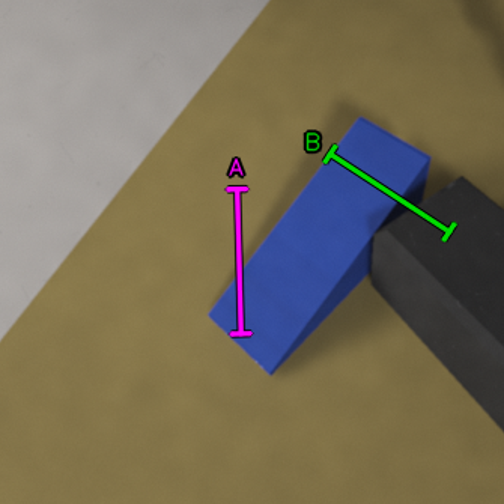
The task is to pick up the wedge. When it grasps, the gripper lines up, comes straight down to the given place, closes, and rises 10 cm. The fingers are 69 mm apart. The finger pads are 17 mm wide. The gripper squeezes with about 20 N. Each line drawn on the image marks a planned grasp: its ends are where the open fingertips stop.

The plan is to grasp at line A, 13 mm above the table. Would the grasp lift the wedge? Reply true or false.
false
